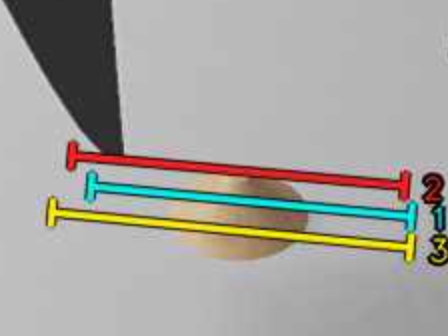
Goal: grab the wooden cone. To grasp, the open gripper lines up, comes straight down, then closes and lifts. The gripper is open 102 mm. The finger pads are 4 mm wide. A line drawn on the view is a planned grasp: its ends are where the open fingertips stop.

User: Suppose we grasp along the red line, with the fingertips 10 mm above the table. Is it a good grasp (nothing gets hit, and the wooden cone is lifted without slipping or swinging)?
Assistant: No
